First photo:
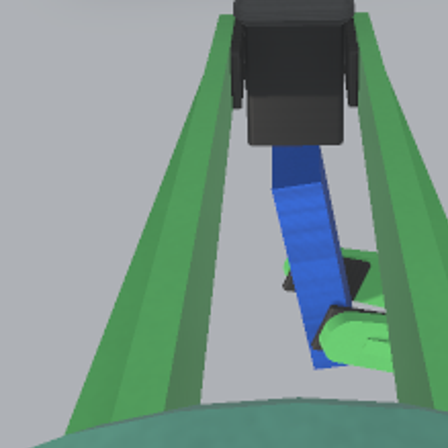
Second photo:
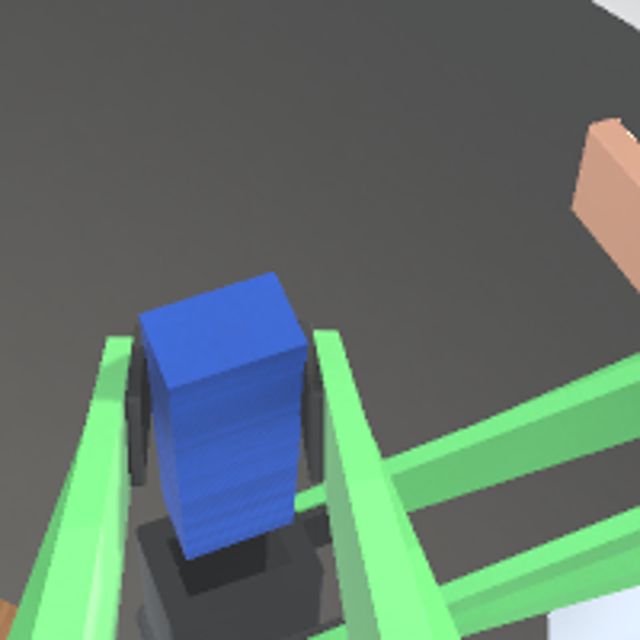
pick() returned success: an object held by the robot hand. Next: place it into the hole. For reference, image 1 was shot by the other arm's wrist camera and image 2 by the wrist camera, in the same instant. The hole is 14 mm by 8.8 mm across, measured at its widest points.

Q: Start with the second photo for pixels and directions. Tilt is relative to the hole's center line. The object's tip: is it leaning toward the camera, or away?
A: away
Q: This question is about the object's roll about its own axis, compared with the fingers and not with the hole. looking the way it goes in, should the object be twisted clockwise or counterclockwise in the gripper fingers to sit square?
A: clockwise
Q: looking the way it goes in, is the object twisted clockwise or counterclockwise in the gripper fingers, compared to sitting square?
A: counterclockwise
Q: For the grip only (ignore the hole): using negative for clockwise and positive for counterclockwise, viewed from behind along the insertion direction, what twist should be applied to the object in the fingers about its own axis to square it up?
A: -19°
